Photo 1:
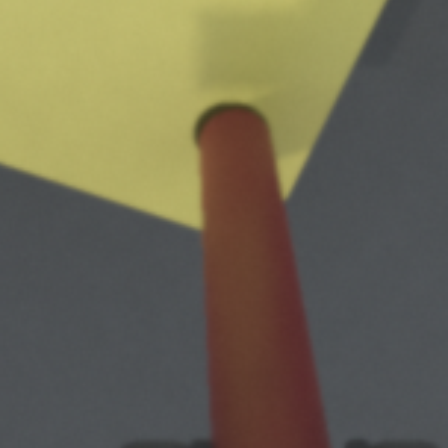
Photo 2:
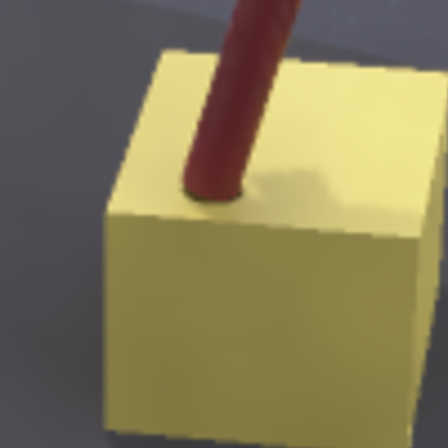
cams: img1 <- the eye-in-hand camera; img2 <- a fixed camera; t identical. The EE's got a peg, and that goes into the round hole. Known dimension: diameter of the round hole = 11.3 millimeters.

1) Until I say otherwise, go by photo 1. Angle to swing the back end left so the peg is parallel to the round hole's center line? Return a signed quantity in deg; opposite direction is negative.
+4.7

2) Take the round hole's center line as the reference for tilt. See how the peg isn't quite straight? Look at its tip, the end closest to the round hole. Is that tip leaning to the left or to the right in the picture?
Left

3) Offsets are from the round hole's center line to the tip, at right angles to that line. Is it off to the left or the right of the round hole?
right

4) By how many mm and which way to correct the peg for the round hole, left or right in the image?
0.7 mm left

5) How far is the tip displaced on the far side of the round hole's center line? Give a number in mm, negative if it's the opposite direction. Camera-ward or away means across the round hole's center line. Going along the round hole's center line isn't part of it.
+0.8

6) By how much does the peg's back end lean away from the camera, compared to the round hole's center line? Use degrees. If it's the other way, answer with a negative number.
-13.8

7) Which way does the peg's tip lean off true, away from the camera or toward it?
Away
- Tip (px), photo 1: (235, 146)
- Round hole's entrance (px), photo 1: (231, 134)
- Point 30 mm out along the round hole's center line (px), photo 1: (220, 307)
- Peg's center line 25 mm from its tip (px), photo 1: (247, 244)
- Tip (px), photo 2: (209, 184)
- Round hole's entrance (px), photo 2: (213, 189)
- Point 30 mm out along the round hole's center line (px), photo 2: (216, 36)
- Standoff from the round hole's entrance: 1.5 mm
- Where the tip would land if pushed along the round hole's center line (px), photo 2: (209, 191)
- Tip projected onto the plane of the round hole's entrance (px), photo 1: (236, 138)
